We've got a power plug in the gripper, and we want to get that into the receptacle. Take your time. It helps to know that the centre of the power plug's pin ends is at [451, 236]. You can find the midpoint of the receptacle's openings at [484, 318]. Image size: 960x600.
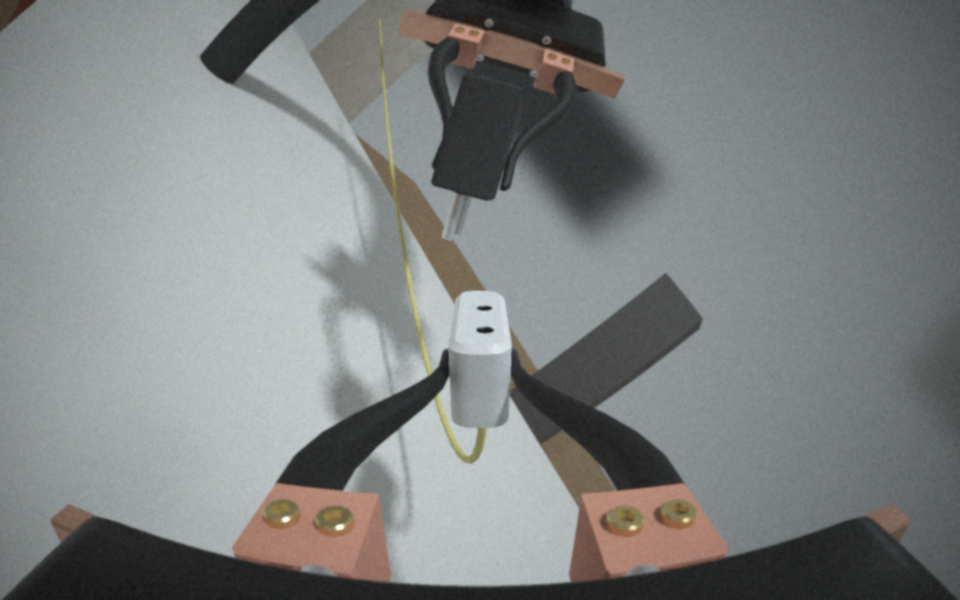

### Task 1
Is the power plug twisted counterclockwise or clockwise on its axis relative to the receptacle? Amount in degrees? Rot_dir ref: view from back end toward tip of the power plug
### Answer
7° clockwise
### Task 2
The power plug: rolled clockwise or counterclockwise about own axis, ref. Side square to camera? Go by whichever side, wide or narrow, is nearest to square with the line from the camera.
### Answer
Clockwise
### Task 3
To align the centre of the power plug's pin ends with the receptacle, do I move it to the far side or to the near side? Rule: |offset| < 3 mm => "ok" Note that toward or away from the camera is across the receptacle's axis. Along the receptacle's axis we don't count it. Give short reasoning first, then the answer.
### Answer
Tip at [451, 236], receptacle at [484, 318]
Gap along the axis ≈ 19.5 mm
Pushed straight in, it lands at [452, 283]
Its miss has a component of 34.7 px to the far side
Scale that way ≈ 0.91 px/mm
Offset = 34.7 / 0.91 = 38.1 mm
=> Near side
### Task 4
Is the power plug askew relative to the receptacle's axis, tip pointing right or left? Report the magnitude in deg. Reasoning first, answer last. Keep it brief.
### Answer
Tip at [451, 236]
50 mm back along its center line: [487, 115]
If it were straight, that would be at [450, 109]
The difference has a component of 37.4 px right
At about 2.62 px/mm, that's 37.4 / 2.62 = 14.3 mm
Its back end leans asin(14.3 / 50) = 17° that way, so its tip points left
=> 17° left
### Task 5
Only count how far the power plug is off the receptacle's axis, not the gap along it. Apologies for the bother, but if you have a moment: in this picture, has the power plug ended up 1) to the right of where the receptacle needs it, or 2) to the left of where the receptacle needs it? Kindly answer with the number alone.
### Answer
2
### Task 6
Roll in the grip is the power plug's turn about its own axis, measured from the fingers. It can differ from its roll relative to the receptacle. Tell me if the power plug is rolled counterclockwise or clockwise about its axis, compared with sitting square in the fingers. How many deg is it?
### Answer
7° clockwise
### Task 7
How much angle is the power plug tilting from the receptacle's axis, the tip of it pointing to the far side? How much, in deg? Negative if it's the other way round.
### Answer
-3
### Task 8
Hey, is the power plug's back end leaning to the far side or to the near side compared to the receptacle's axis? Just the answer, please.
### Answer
Far side
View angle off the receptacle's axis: 68°
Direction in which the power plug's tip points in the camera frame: [-0.28, 0.92, 0.26]
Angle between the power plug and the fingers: 45°
